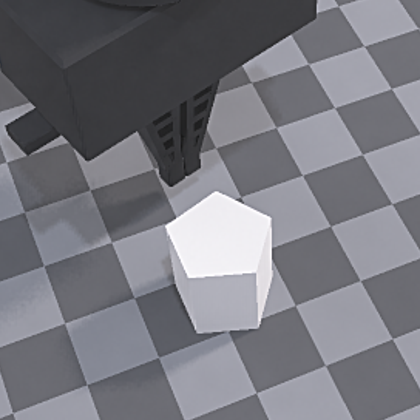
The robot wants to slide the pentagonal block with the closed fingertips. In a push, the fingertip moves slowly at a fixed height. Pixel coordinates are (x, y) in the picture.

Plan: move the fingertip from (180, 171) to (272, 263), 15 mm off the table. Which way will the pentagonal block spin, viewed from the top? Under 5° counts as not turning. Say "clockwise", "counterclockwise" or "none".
clockwise
